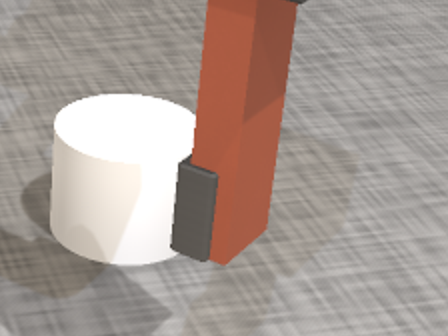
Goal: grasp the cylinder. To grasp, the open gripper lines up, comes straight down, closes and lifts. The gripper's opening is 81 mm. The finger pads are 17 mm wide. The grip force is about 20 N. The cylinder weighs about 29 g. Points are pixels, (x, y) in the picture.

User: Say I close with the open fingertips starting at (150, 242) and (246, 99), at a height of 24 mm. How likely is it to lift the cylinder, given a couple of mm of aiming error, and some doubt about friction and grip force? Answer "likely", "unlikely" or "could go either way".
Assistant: could go either way
